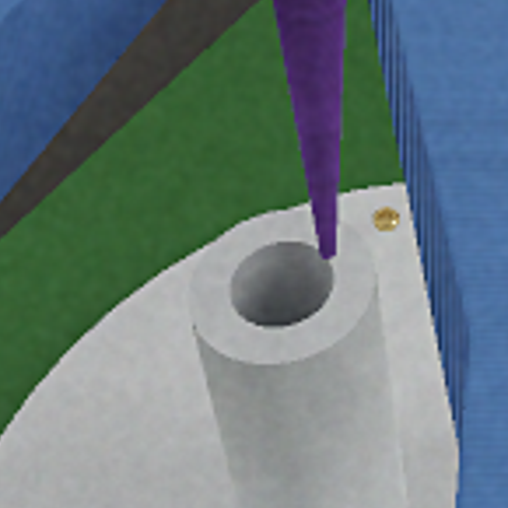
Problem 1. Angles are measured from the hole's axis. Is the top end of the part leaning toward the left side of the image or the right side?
Right side
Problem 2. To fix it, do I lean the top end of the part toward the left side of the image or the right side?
Left side
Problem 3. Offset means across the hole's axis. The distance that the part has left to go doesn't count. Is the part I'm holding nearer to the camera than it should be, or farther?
It's nearer than it should be.
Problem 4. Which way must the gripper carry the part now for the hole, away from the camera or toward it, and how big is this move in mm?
Away from the camera, 4.2 mm.
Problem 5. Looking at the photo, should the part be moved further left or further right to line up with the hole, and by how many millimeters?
Further left, 5.9 mm
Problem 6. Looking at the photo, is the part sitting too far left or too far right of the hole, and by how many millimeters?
Too far right, 5.9 mm
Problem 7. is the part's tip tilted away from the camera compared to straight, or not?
no
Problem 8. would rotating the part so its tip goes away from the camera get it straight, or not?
yes
